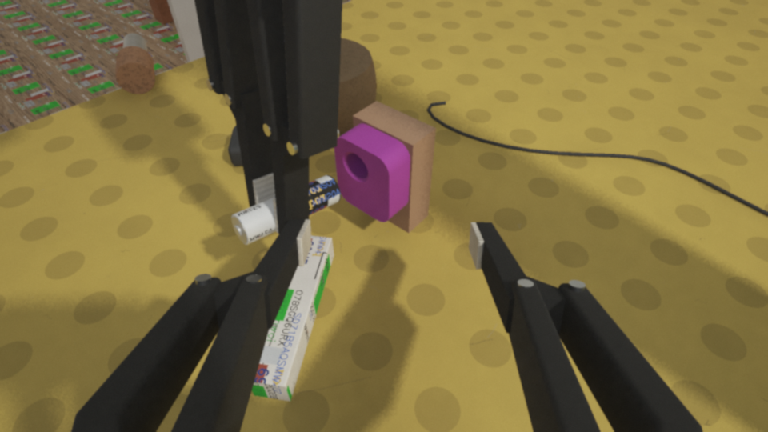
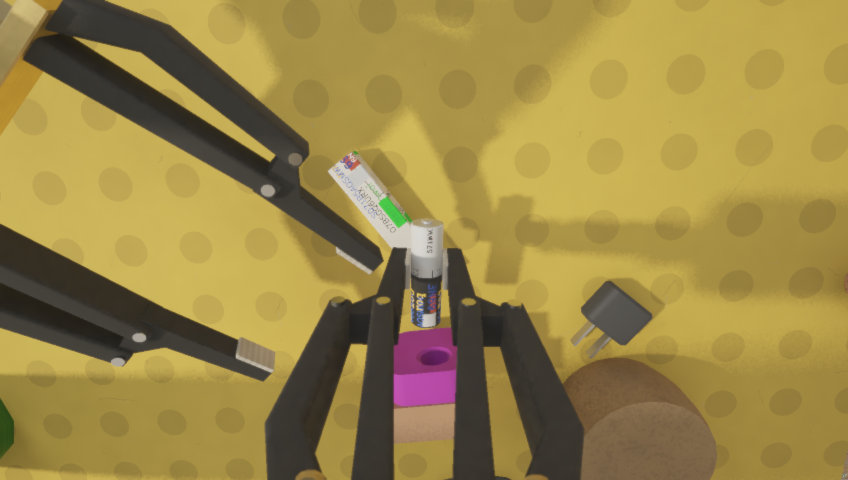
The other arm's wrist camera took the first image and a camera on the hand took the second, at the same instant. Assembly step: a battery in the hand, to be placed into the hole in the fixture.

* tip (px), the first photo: x=332, y=188
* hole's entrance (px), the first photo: x=355, y=167
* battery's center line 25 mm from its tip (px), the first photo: x=288, y=207
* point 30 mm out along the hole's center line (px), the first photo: x=312, y=197
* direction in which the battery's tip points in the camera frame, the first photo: [0.73, -0.38, 0.56]
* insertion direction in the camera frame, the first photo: [0.64, -0.54, 0.54]
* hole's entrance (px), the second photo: x=434, y=355
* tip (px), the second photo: x=425, y=320
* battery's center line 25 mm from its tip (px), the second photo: x=426, y=273
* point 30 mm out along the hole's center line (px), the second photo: x=427, y=299
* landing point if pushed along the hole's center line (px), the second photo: x=430, y=355
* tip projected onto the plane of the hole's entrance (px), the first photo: x=358, y=169

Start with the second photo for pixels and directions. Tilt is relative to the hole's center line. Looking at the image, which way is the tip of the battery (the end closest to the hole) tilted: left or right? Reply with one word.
left

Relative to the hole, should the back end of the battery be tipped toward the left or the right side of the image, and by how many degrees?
Toward the left side, 7 degrees

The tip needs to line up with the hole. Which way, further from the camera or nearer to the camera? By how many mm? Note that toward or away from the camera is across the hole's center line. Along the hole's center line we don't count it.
0.8 mm nearer

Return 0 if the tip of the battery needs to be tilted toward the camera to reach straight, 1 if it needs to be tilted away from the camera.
0

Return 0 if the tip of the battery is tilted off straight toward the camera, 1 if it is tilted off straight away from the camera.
1
